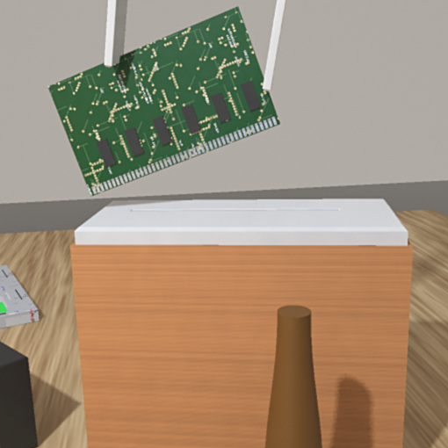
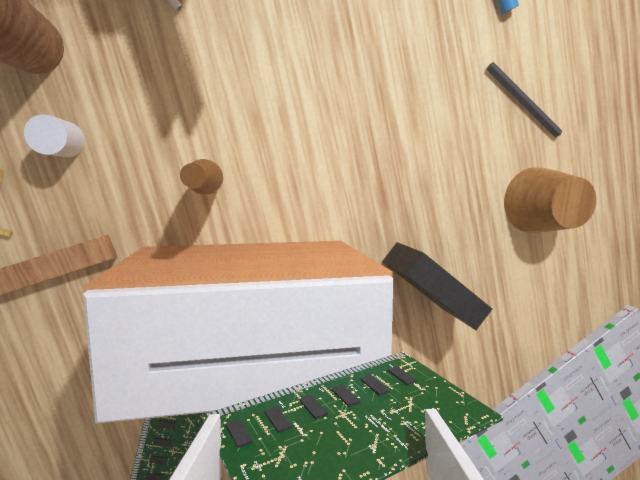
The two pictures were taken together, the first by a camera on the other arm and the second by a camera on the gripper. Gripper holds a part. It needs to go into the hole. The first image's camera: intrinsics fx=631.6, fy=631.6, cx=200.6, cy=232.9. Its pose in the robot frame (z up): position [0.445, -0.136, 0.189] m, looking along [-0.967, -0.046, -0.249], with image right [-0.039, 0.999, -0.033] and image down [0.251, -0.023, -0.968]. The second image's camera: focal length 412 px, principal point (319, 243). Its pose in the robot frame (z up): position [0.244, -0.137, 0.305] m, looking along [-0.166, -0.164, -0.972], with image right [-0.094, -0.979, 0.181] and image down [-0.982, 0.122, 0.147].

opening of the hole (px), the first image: (233, 209)
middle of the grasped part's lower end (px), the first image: (183, 161)
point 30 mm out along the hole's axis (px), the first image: (231, 143)
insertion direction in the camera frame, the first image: [0.03, 0.97, 0.25]
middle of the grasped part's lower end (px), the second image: (315, 380)
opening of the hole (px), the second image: (259, 359)
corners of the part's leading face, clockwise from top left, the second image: (208, 412), (398, 352), (398, 355), (208, 416)
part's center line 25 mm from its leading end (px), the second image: (350, 414)
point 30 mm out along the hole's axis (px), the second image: (262, 392)
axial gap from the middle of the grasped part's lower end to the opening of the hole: 22.2 mm
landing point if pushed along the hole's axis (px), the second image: (307, 357)
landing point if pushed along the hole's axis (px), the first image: (185, 209)
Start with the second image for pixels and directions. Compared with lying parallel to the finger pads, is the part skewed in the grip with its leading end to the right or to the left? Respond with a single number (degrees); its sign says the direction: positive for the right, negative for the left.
-30
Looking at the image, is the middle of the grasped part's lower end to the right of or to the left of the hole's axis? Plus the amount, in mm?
21.5 mm right
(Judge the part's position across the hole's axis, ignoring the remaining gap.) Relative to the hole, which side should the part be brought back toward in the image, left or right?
Left
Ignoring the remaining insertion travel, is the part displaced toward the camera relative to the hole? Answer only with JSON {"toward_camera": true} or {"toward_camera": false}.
{"toward_camera": false}
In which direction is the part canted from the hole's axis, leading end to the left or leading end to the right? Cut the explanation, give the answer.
left
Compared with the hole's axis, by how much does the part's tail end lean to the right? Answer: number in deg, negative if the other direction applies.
+18
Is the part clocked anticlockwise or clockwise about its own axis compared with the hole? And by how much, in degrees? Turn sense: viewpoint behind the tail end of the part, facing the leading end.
1 degree anticlockwise
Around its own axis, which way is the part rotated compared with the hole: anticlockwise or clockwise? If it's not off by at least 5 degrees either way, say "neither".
neither
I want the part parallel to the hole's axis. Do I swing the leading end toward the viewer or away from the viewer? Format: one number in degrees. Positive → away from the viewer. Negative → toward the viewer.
+9
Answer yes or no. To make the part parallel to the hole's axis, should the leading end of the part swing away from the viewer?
yes
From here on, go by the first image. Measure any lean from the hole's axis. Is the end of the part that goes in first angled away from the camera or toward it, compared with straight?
toward
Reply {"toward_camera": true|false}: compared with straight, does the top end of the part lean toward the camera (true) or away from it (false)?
{"toward_camera": false}
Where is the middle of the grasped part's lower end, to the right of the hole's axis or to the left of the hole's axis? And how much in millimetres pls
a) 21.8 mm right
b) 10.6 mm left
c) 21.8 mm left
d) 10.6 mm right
c
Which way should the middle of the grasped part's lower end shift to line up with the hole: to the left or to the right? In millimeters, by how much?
21.8 mm right
